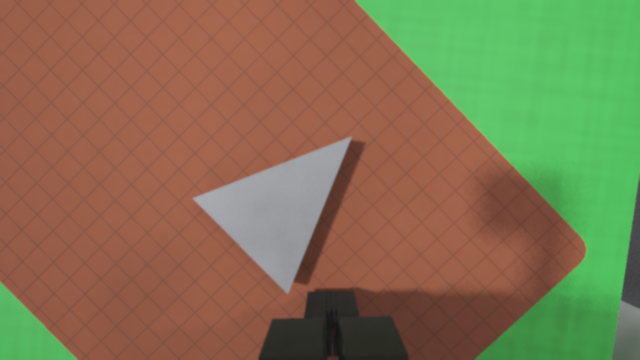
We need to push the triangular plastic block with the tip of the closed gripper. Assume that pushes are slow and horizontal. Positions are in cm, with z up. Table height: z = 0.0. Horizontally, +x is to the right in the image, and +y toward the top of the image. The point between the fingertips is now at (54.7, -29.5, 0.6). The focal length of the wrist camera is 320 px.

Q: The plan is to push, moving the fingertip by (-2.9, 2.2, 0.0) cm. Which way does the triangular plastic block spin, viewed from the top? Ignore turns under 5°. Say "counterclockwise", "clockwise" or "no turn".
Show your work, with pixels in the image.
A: The push goes from (331, 311) to (269, 265).
In the image, it goes mostly left.
The center of mass is at (279, 208).
The push's line passes below the center of mass.
Pushing left, below the center of mass, turns it clockwise.
Answer: clockwise
